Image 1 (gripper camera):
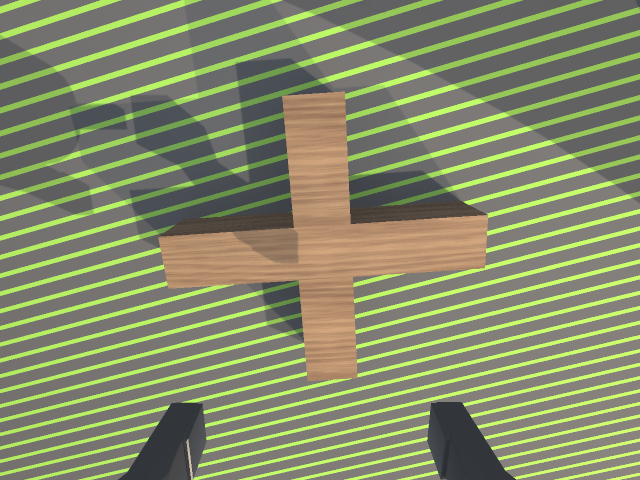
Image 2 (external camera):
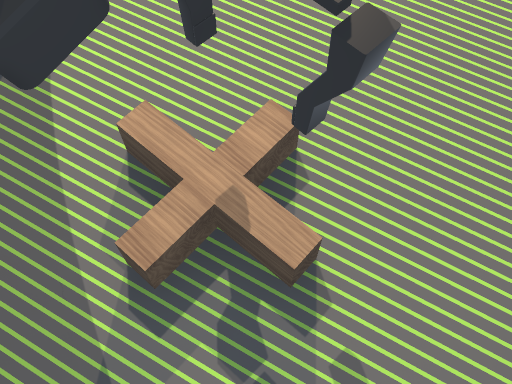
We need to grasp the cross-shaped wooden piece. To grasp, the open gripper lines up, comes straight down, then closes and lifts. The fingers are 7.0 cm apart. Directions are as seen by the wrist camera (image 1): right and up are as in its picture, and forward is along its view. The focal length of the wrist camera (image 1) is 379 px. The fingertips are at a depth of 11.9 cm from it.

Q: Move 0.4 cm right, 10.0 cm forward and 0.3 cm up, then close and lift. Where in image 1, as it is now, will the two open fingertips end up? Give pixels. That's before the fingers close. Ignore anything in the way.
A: (264, 333) and (386, 333)

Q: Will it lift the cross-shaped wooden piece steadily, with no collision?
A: Yes
